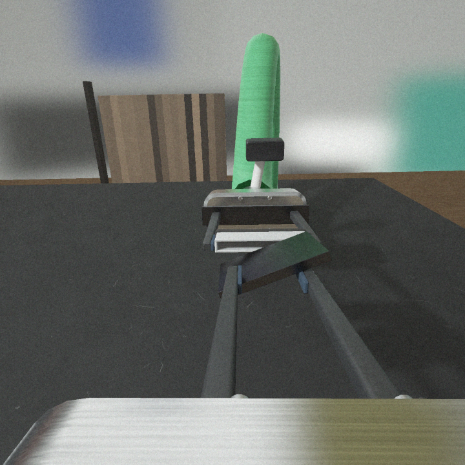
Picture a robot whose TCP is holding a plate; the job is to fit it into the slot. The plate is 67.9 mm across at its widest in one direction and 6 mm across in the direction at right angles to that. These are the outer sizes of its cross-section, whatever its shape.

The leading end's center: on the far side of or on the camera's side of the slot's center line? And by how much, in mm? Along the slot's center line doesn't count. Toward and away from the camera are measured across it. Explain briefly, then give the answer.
Leading end at (264, 251), slot at (262, 245)
Gap along the axis ≈ 5.3 mm
Pushed straight in, it lands at (264, 249)
Its miss has a component of 3.5 px away from the camera
Scale that way ≈ 1.26 px/mm
Offset = 3.5 / 1.26 = 2.8 mm
Answer: Far side, 2.8 mm

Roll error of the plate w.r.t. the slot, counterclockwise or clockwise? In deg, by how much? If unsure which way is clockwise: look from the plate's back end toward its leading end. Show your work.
Across its leading end, its midline runs from (222, 267) to (307, 234)
Matched to the slot, that would run from (218, 252) to (310, 250)
So it's rolled about 20° counterclockwise
Answer: Counterclockwise, 20 deg

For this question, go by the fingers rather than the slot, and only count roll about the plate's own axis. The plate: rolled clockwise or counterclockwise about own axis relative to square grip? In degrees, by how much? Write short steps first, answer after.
Across its leading end, its midline runs from (222, 267) to (307, 234)
Square in the fingers, that would run from (218, 252) to (310, 250)
So it's rolled about 20° counterclockwise
Answer: Counterclockwise, 20 deg
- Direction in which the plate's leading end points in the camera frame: [-0.01, -0.21, 0.98]
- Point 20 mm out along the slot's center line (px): (264, 253)
